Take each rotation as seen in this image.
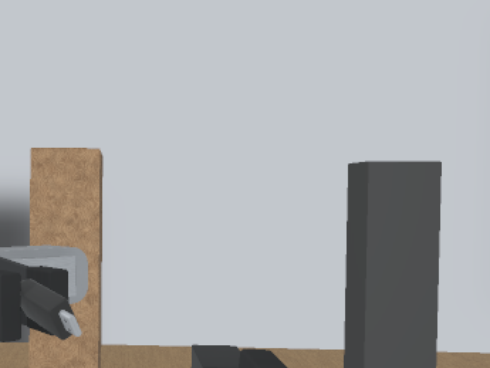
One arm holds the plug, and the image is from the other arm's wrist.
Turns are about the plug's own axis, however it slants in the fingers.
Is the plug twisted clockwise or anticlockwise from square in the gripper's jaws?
anticlockwise
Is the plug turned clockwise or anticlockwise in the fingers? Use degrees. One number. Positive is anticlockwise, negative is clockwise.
29
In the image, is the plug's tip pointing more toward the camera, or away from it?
toward
